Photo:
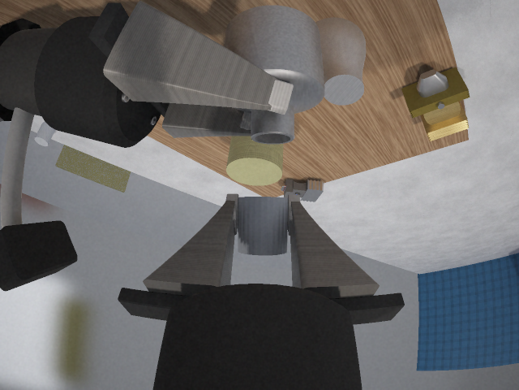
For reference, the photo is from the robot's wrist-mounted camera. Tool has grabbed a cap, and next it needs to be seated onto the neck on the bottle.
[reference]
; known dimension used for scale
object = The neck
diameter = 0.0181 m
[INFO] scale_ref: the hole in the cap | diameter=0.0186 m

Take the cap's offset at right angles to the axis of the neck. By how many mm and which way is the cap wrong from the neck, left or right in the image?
4 mm left

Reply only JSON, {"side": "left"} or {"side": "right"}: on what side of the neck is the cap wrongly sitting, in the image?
{"side": "left"}

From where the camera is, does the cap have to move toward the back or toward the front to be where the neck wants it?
front
